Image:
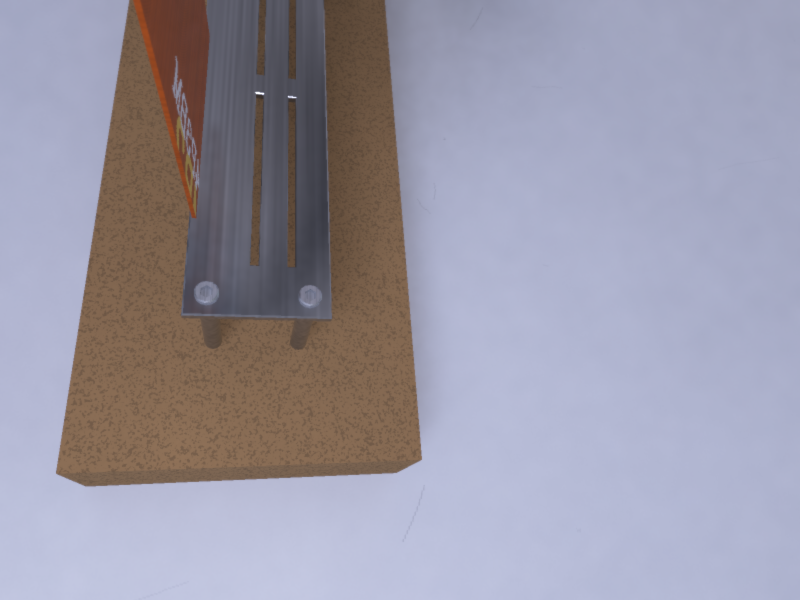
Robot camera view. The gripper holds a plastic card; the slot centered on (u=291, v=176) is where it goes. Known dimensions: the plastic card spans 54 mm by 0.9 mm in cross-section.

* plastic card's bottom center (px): (201, 120)
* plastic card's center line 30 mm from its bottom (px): (182, 16)
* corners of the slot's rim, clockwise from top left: (288, 97), (295, 98), (295, 265), (287, 265)
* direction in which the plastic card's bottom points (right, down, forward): [-0.18, 0.39, 0.90]
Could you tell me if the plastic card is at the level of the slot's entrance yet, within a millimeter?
no
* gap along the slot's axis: 17 mm
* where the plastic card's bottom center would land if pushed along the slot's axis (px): (205, 164)
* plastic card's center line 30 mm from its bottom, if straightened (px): (191, 17)
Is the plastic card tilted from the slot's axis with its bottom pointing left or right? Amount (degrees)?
right, 3.4 degrees
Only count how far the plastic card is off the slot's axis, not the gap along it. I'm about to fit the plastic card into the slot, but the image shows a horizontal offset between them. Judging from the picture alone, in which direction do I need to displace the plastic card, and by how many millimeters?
Right, 23 mm.
